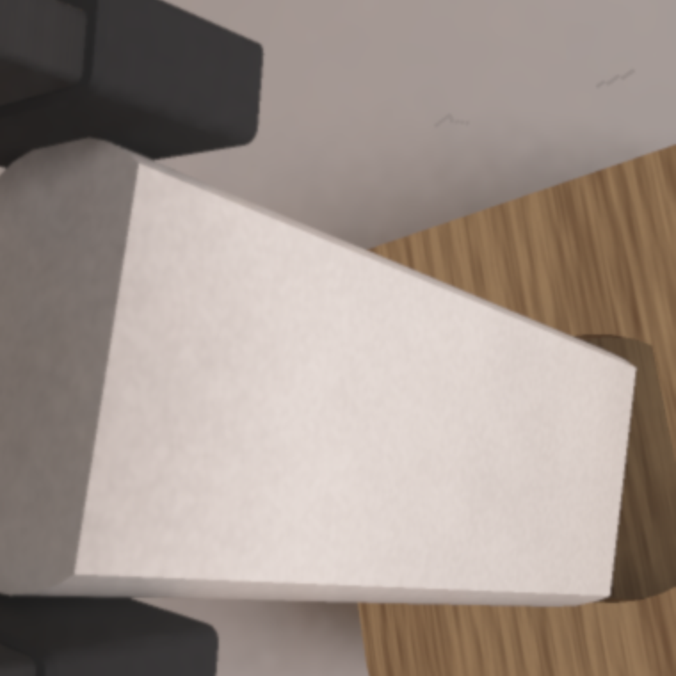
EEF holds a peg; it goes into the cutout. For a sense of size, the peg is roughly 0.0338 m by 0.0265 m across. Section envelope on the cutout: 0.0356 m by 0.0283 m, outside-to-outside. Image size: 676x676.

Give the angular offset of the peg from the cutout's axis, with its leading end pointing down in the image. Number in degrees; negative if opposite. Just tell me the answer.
6.1
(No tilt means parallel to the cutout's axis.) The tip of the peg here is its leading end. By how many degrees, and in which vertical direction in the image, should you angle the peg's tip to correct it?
6.1° up
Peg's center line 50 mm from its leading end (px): [299, 418]
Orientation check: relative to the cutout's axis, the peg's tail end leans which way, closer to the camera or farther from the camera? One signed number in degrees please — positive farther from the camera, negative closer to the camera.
0.8
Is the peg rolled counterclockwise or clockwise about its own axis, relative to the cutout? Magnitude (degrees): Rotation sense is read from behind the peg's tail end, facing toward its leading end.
Clockwise, 14.4°
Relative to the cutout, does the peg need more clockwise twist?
No.
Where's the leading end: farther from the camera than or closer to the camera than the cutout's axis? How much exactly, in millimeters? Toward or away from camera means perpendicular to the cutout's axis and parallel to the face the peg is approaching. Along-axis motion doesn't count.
Farther, 1.8 mm
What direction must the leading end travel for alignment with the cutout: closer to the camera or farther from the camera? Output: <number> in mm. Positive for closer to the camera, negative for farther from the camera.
1.8
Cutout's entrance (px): [589, 466]
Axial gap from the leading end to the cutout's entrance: 9.6 mm
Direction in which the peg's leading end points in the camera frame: [0.75, 0.17, 0.64]
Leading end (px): [543, 470]
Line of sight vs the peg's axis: 25.6°
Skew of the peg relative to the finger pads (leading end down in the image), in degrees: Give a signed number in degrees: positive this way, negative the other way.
6.0
